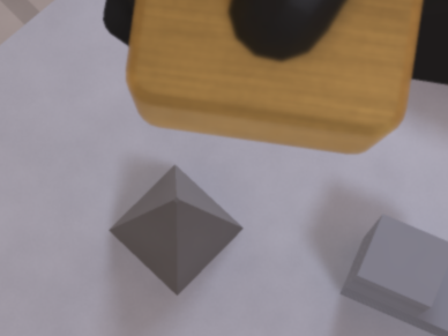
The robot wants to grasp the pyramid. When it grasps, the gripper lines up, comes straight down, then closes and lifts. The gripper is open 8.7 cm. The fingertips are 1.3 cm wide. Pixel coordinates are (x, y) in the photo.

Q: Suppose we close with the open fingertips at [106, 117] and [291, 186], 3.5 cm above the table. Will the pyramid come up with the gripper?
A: No
